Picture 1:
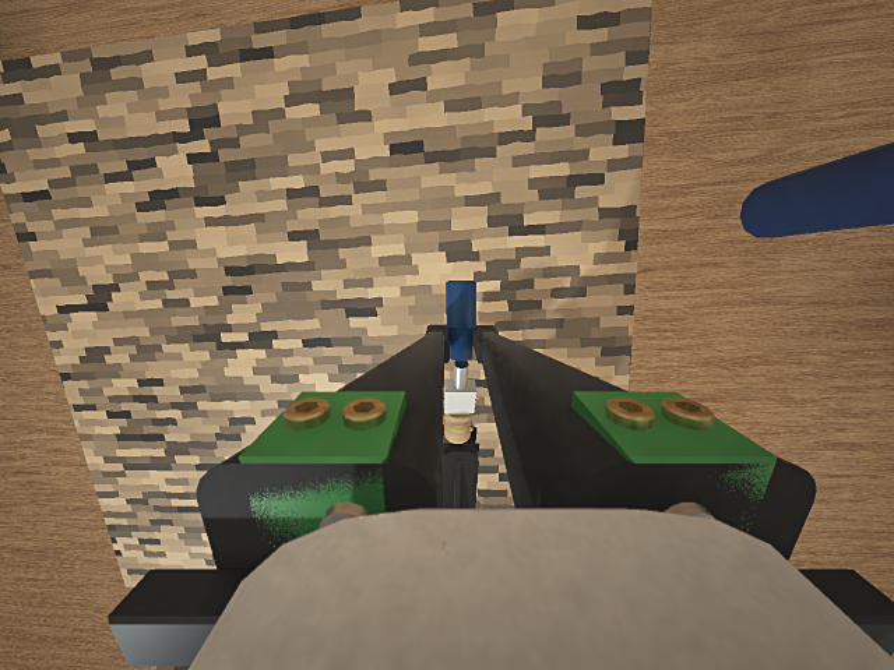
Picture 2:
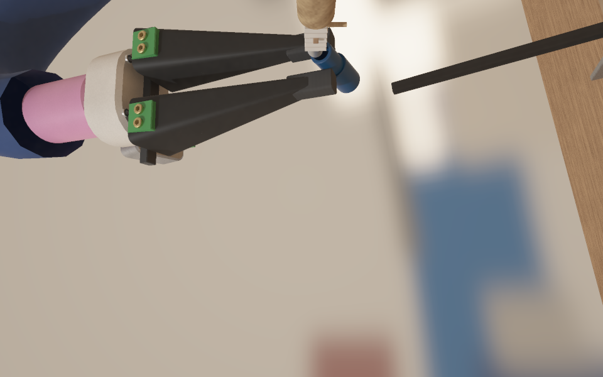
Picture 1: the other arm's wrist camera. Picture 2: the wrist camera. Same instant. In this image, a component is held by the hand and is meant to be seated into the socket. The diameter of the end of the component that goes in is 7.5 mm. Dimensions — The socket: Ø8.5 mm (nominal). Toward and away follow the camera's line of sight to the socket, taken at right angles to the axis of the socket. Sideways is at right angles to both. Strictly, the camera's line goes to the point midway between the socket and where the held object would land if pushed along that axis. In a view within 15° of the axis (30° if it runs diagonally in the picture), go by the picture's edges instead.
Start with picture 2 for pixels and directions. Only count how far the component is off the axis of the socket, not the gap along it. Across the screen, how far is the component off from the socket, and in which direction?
1.5 mm to the left

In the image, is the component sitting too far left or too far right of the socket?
Left

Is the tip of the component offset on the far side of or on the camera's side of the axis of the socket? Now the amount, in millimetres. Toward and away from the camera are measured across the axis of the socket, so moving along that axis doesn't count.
1.3 mm to the far side

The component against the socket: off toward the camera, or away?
away

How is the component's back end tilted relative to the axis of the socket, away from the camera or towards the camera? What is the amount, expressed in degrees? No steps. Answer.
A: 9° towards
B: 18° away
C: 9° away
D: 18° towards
D

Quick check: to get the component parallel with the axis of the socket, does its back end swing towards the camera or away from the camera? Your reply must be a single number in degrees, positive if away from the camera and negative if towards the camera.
18

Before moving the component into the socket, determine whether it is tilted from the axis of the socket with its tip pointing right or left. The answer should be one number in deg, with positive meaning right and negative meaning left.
-21

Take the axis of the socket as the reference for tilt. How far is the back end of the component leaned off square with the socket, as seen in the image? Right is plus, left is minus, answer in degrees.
21°
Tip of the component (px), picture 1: (461, 363)
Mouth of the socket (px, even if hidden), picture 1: (461, 358)
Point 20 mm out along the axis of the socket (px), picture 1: (461, 397)
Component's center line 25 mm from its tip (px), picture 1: (459, 399)
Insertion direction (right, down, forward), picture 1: [0.00, -0.99, -0.12]
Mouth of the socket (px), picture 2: (320, 51)
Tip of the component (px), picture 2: (315, 50)
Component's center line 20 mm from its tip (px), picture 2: (315, 27)
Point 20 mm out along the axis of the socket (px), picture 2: (301, 31)
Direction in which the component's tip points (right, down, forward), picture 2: [0.03, 0.13, 0.99]
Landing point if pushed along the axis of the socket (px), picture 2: (317, 52)
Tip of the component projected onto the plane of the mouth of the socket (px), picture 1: (461, 359)

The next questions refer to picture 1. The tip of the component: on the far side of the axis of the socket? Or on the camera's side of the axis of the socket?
Camera's side
